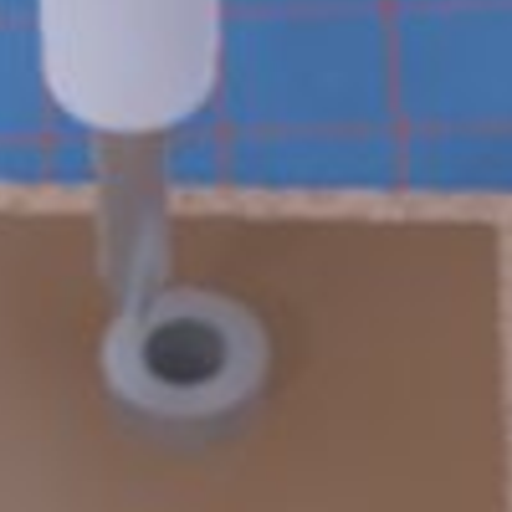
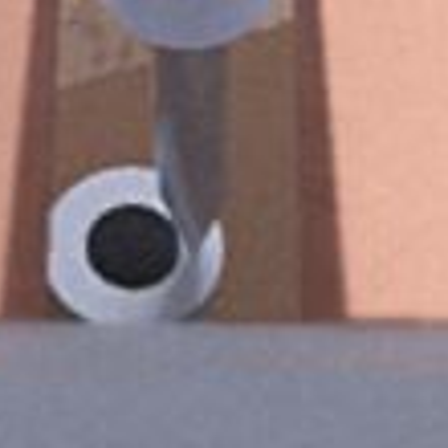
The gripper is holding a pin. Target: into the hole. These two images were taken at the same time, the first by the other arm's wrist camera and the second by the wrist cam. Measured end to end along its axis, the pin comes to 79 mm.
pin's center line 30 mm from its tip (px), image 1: [130, 54]
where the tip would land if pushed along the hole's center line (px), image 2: [194, 252]
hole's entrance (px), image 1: [185, 351]
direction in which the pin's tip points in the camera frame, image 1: [-0.02, 0.44, 0.90]
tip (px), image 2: [194, 250]
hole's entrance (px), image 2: [132, 246]
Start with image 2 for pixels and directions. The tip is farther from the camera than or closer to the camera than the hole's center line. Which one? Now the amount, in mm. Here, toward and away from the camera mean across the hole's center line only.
closer, 0.1 mm
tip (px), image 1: [135, 330]
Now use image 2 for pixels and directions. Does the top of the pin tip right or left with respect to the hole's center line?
left
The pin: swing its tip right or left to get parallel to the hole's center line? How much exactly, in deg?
left, 4 degrees
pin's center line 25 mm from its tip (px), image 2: [190, 19]
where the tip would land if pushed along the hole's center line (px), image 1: [135, 332]
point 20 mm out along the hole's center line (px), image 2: [143, 79]
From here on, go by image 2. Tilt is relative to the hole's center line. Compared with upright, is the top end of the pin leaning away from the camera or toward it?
away
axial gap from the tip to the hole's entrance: 0.2 mm
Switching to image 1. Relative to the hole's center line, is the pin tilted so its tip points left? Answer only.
yes
